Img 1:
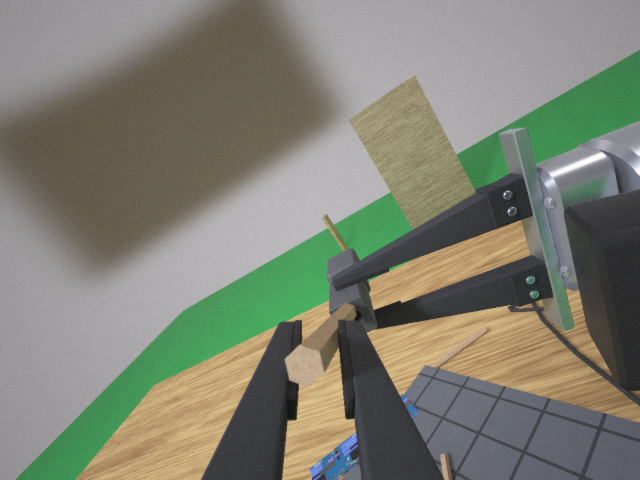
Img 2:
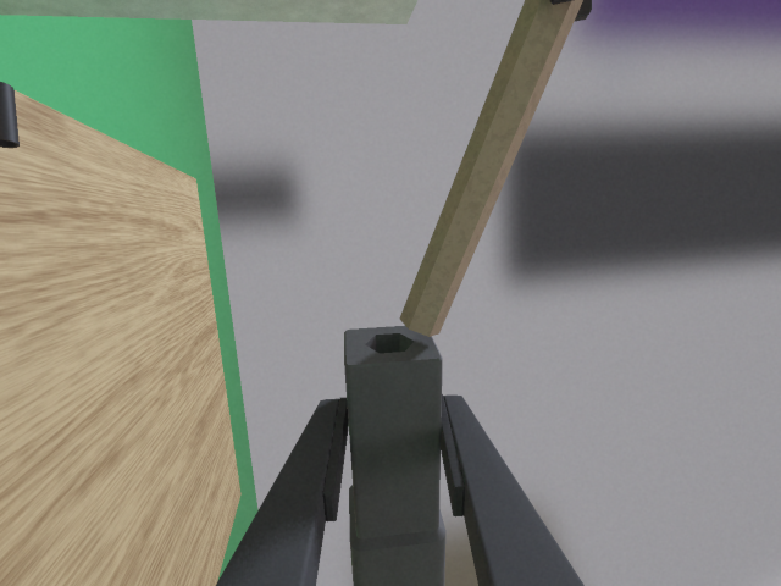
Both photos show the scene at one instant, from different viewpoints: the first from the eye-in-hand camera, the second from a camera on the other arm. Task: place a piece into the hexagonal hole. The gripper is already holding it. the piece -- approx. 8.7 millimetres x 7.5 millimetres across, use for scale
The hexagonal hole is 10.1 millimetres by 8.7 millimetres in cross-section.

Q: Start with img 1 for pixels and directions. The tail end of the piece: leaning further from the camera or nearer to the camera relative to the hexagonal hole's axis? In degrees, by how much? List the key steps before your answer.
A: Tip at [347, 312]
50 mm back along its center line: [330, 333]
If it were straight, that would be at [354, 386]
The difference has a component of 49.1 px nearer to the camera
At about 2.83 px/mm, that's 49.1 / 2.83 = 17.3 mm
Its tail end leans asin(17.3 / 50) = 20° that way, so its tip points further from the camera
=> nearer, 20°
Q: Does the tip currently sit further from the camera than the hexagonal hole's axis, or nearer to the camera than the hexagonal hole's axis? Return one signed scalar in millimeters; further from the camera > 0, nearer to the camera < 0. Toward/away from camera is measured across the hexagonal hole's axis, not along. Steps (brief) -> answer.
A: Img 1: tip at [347, 312], hexagonal hole at [353, 319]
Img 2: tip at [419, 326], hexagonal hole at [389, 342]
Let g be the gap along the axis, d the offset away from img 1's camera, and s the offset to the right in img 1
s ≈ -2.5 mm
In img 1 it looks -3.5 mm out along the axis: 0.47 g + 0.88 d + 0.01 s = -3.5
In img 2 it looks 3.2 mm out along the axis: 0.9 g + 0.11 d - 0.42 s = 3.2
Solving: g = 3.1 mm, d = -5.6 mm
=> -5.6
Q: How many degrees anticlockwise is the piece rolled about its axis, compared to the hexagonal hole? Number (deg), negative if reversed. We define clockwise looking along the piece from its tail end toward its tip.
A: -12
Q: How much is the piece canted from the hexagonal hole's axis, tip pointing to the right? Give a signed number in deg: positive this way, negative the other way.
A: +6
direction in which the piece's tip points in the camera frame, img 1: [0.16, 0.06, 0.98]
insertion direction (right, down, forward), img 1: [0.01, -0.28, 0.96]
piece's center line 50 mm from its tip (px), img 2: [527, 64]
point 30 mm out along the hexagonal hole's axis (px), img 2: [385, 190]
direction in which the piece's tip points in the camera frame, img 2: [-0.34, 0.89, 0.30]
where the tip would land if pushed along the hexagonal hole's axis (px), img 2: [419, 339]
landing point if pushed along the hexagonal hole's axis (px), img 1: [346, 309]
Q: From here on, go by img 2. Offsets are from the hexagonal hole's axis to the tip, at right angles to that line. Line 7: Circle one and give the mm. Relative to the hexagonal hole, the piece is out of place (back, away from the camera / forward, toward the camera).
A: Back, away from the camera, 1.1 mm
